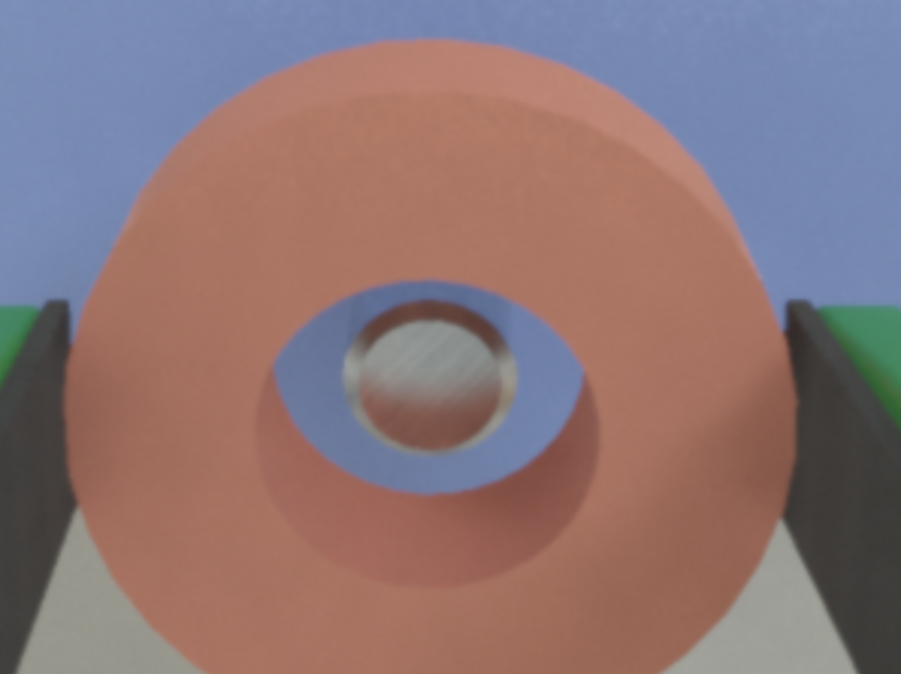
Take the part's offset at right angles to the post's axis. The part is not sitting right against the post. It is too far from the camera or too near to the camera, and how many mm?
Too near to the camera, by 3.8 mm.
